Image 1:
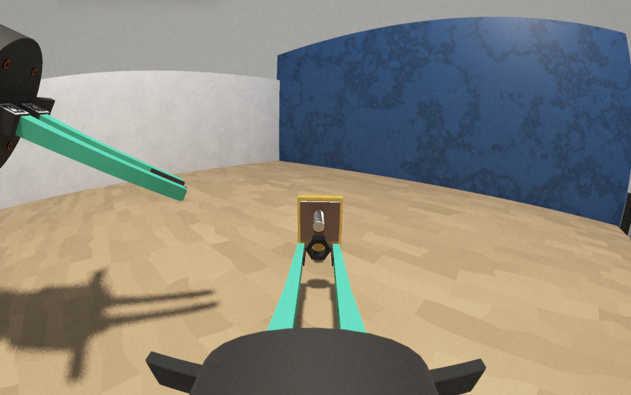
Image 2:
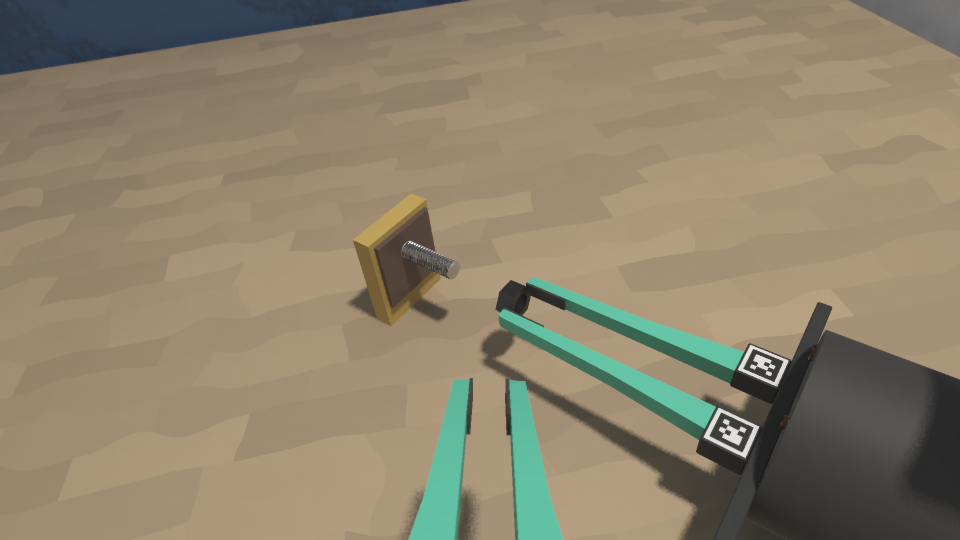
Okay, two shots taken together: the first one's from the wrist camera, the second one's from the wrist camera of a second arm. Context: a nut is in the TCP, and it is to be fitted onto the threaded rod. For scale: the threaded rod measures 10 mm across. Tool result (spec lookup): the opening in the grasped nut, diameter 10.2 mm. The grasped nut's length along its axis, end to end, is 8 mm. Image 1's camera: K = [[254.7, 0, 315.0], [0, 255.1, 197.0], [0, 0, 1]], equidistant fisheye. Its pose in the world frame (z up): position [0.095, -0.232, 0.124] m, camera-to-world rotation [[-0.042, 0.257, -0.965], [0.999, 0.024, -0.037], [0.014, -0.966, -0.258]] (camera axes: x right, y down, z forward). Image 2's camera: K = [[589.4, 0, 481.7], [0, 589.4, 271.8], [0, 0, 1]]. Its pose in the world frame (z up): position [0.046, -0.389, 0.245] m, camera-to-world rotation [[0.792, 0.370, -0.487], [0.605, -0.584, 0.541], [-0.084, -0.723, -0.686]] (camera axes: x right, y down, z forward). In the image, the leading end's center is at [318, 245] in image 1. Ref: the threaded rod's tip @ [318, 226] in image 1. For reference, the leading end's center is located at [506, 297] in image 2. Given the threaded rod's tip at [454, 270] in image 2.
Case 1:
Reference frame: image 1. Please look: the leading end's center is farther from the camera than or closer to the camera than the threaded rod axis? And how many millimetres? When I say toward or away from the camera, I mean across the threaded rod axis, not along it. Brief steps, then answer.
Image 1: leading end at [318, 245], threaded rod at [318, 226]
Image 2: leading end at [506, 297], threaded rod at [454, 270]
Let g be the gap along the axis, d the offset away from image 1's camera, and s the offset to the right in image 1
s ≈ 0.3 mm
In image 1 it looks 13.9 mm out along the axis: 0.37 g + 0.93 d = 13.9
In image 2 it looks 28.0 mm out along the axis: 0.86 g + 0.41 d + 0.31 s = 28.0
Solving: g = 31.3 mm, d = 2.5 mm
So: 2.5 mm farther
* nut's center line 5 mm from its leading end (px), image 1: [318, 248]
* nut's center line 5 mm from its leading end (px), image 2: [514, 301]
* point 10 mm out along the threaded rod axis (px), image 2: [470, 278]
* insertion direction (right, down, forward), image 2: [-0.80, -0.36, 0.47]
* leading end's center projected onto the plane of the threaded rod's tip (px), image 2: [455, 274]
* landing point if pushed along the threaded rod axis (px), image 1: [318, 229]
